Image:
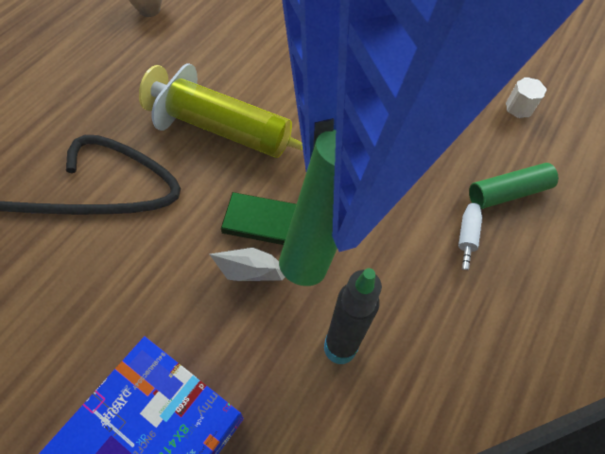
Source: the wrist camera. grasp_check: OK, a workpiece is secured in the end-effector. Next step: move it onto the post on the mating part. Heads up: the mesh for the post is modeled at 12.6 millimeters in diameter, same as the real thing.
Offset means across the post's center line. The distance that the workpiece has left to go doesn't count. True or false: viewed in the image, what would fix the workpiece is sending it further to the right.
True
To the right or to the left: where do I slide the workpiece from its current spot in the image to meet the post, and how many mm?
To the right, 20.8 mm
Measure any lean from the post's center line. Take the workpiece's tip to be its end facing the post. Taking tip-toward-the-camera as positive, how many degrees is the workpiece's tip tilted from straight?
16 degrees
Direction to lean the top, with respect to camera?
Toward the camera.
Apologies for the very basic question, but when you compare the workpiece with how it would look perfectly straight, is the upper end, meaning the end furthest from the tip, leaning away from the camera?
Yes
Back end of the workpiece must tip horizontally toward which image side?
Left
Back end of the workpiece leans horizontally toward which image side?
Right
